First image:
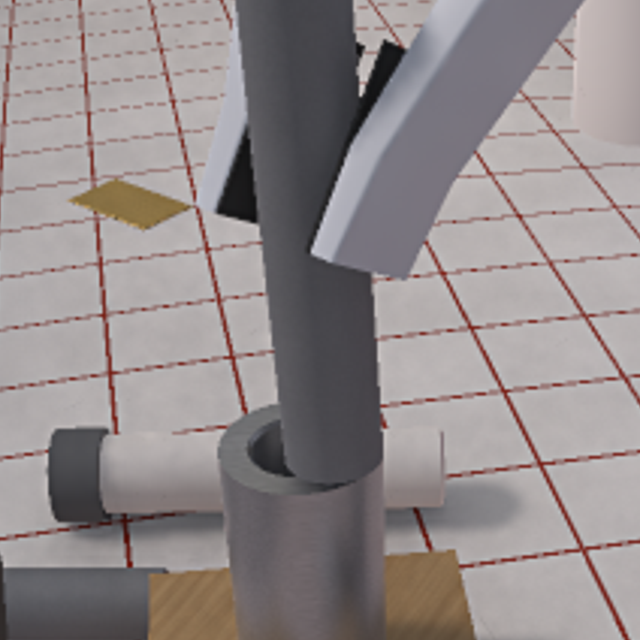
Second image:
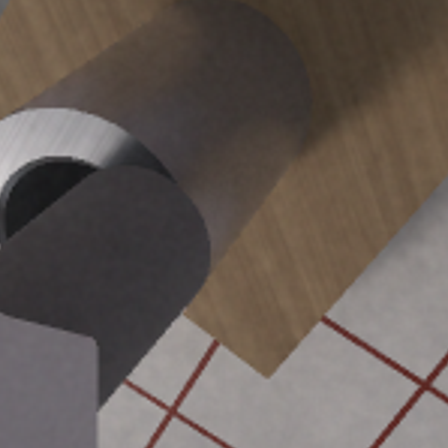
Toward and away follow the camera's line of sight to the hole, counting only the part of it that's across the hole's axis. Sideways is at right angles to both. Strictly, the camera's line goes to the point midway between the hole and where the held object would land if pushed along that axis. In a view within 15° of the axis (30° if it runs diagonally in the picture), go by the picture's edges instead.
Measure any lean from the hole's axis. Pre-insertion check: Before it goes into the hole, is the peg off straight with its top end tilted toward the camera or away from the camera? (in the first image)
Its top end is tilted 2.1° away from the camera.
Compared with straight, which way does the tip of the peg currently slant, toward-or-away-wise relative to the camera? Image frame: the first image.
Toward the camera
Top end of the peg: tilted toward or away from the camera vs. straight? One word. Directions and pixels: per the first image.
away
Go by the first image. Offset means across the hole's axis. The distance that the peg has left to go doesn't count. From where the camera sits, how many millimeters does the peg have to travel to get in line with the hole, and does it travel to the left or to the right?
6.2 mm, to the left
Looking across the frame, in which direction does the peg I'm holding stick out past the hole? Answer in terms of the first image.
To the right.
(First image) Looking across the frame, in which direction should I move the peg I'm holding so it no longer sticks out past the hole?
To the left.
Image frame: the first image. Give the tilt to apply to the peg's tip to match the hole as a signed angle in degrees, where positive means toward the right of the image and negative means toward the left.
-2.1°
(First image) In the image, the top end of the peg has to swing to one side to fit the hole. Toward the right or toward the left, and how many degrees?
Toward the right, 2.1°
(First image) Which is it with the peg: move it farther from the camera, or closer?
Move it farther from the camera, 6.1 mm.
